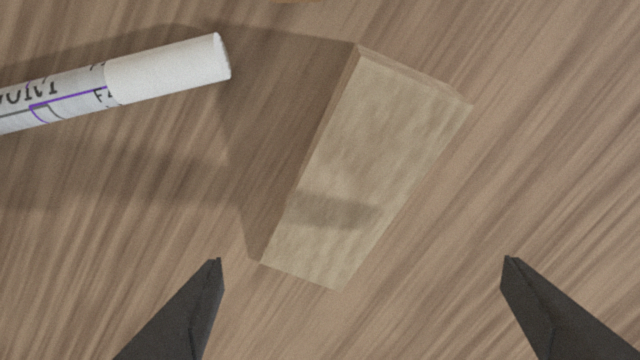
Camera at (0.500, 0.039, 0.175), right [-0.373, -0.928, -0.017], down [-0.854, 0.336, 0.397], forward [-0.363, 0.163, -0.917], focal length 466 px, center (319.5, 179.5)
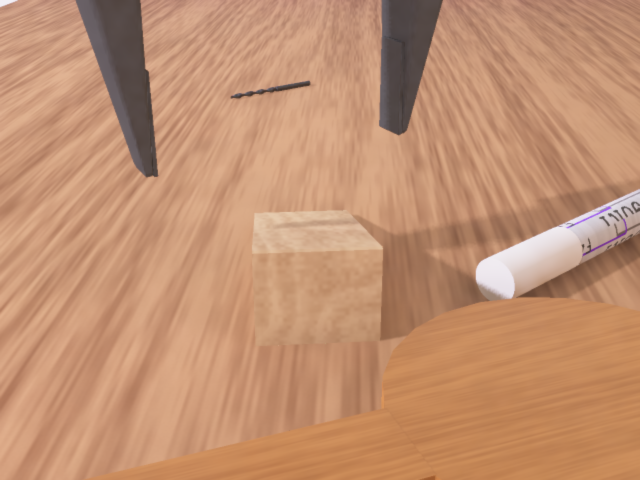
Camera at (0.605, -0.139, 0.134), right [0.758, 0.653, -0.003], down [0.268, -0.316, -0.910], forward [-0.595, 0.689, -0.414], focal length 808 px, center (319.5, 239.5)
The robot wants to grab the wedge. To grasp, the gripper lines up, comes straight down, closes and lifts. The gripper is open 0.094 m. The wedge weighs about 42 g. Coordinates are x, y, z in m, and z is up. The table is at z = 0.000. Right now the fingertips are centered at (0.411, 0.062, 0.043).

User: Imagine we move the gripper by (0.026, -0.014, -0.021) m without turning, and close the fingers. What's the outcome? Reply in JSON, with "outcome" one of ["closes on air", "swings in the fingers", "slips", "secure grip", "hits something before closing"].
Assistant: {"outcome": "slips"}

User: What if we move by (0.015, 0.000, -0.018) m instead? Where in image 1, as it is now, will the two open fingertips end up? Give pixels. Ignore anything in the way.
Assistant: (214, 211) and (474, 209)

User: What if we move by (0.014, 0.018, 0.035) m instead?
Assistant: (112, 330) and (465, 328)

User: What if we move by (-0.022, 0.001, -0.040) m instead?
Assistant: (261, 260) and (478, 259)
